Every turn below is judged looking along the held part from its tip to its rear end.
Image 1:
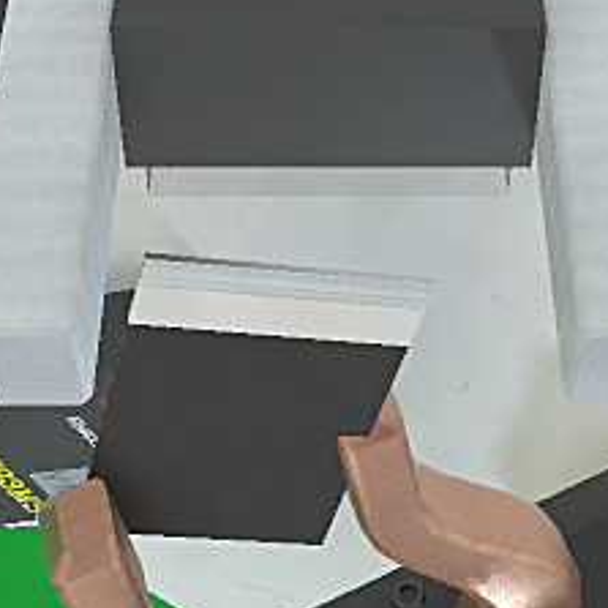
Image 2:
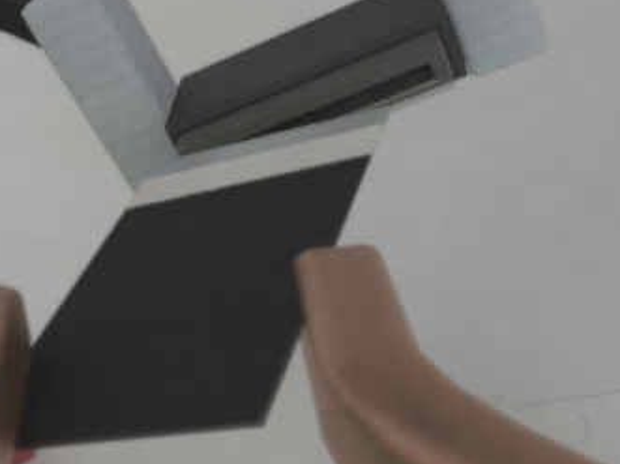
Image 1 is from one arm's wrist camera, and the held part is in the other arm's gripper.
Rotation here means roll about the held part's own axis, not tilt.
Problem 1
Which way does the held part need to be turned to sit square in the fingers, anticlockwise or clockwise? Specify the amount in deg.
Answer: anticlockwise, 18°
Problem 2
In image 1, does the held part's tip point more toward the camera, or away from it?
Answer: toward
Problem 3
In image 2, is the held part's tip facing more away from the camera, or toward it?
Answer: away
